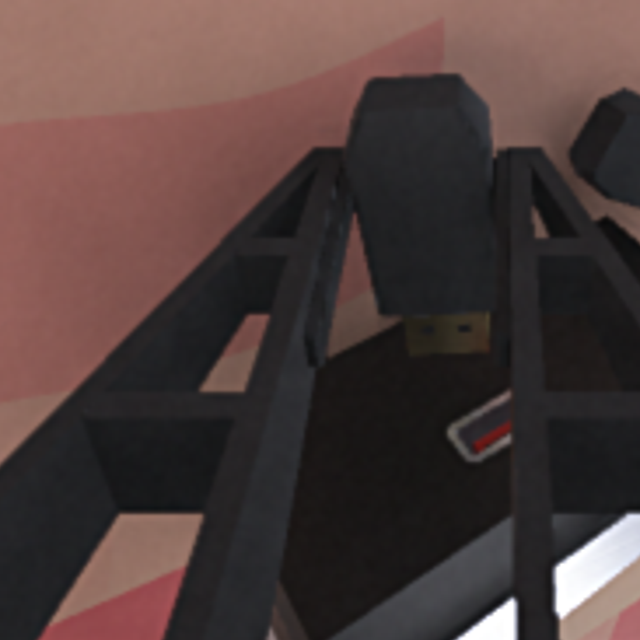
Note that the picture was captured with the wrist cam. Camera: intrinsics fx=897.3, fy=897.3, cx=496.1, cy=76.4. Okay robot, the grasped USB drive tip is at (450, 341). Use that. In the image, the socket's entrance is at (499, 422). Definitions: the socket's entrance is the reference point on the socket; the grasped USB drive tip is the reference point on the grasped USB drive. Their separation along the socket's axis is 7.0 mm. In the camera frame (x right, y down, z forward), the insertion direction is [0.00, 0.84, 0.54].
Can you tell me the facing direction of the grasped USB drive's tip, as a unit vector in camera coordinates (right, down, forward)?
[0.07, 0.81, 0.58]

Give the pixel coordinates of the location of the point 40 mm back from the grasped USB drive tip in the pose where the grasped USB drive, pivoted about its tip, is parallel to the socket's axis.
(441, 125)

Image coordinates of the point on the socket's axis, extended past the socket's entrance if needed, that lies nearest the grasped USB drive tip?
(499, 390)

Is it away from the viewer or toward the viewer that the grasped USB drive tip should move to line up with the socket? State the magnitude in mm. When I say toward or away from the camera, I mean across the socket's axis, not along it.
toward, 9.1 mm

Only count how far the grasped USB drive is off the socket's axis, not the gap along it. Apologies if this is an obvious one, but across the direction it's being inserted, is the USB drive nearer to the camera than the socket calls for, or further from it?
further

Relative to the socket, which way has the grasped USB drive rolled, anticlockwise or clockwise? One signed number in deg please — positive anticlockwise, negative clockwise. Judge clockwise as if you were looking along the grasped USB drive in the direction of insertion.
-35

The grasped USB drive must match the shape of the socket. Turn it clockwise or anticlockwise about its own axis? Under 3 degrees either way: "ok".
anticlockwise

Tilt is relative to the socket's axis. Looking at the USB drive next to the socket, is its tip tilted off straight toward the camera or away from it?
Its tip is tilted off away from the camera.

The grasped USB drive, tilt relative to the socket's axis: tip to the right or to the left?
right

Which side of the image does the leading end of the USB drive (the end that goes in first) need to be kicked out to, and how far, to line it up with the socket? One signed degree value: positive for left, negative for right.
4°
